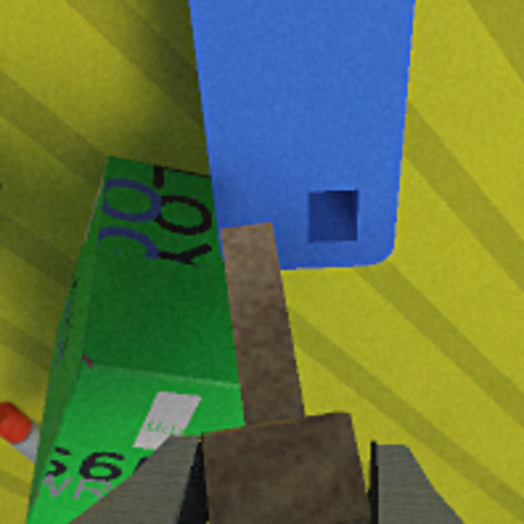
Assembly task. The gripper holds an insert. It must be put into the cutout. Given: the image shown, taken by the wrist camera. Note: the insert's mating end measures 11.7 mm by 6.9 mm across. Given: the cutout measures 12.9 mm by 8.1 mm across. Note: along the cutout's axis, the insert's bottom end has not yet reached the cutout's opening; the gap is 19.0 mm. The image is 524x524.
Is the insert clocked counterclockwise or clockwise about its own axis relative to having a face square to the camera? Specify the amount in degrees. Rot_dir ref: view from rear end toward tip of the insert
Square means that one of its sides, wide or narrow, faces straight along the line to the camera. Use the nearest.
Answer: Clockwise, 2°
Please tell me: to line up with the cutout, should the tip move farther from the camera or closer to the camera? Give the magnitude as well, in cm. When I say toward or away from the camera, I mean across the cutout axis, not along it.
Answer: Farther, 1.57 cm
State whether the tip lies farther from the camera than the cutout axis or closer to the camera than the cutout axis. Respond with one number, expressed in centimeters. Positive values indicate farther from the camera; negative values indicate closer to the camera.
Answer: -1.57
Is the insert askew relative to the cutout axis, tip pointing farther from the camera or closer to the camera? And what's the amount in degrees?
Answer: 0°
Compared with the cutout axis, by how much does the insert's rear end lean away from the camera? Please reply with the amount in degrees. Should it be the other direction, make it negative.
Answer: 0
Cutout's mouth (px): (333,217)
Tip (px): (248,252)
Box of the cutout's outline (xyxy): [308, 189, 358, 243]
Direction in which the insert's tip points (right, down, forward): [-0.17, -0.71, 0.68]
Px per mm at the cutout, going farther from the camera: 4.0
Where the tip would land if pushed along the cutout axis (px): (248,154)
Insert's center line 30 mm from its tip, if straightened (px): (249,456)
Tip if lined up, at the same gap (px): (341,313)
